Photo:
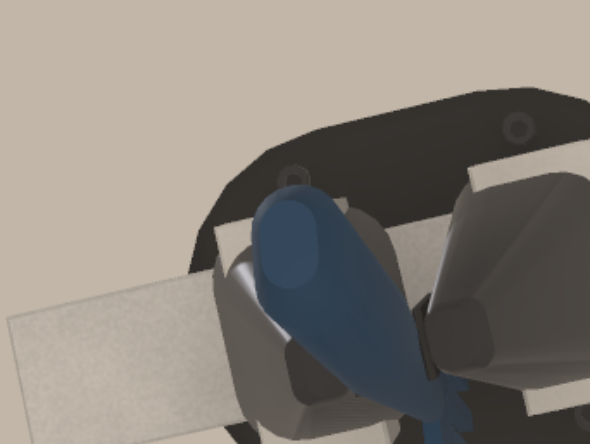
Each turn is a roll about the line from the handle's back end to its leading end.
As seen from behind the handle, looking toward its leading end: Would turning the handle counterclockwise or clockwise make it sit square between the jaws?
Clockwise
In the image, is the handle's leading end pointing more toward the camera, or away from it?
Toward
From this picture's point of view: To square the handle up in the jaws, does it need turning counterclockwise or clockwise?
Counterclockwise
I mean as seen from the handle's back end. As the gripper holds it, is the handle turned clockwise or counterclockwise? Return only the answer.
Counterclockwise
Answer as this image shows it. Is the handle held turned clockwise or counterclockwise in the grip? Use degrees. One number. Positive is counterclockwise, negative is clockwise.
-6
